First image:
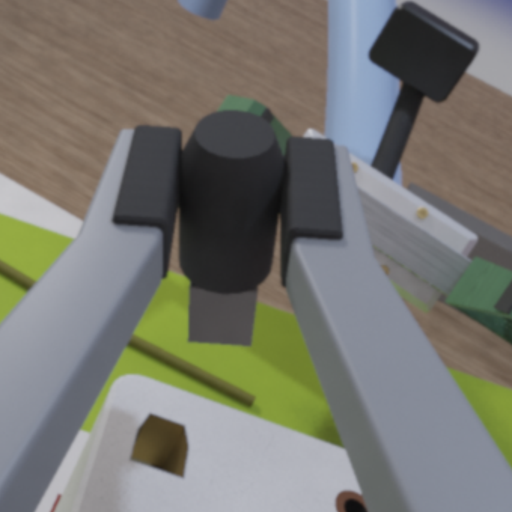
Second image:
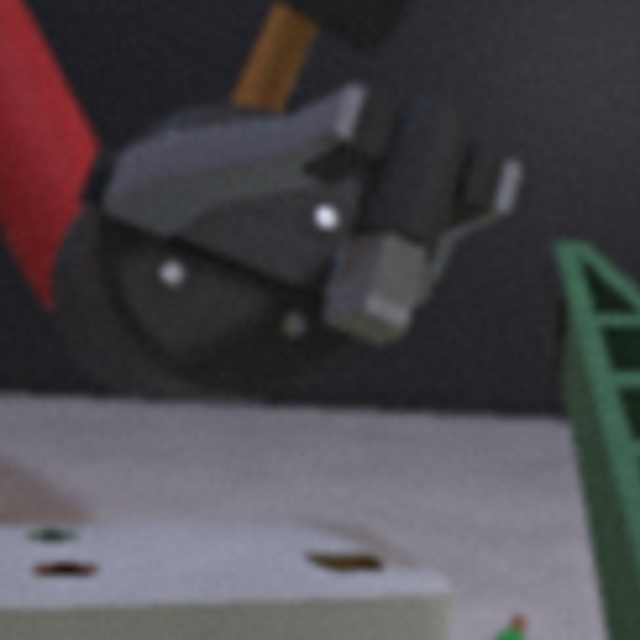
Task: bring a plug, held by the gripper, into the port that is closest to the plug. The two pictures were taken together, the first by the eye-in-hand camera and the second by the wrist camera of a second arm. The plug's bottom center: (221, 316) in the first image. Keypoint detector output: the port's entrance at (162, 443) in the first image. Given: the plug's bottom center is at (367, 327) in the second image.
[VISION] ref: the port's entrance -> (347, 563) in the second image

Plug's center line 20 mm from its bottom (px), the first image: (226, 246)
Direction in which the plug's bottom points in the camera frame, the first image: [-0.07, 0.74, 0.67]
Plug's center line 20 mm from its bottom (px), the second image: (396, 230)
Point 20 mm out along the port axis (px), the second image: (353, 454)
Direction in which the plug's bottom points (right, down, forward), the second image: [-0.27, 0.92, -0.30]
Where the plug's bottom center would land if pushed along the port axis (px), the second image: (355, 558)
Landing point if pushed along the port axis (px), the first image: (150, 450)
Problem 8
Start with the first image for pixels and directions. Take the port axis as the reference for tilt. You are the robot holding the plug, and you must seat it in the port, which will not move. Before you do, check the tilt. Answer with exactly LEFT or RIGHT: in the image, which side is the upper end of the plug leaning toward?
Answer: LEFT
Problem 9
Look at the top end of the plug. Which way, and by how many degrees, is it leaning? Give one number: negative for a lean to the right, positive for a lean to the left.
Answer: +15°
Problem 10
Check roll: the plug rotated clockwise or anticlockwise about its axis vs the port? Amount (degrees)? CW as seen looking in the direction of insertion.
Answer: 5° anticlockwise
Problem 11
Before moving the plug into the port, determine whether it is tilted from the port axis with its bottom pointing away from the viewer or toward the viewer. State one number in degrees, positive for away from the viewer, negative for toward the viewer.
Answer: 17
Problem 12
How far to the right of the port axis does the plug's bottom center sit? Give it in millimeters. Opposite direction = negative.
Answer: -1.7
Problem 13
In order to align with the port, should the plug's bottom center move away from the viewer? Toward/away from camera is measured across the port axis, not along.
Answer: Yes
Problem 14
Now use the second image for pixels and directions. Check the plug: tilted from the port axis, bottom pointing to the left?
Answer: Yes
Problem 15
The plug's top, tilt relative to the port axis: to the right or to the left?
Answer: Right
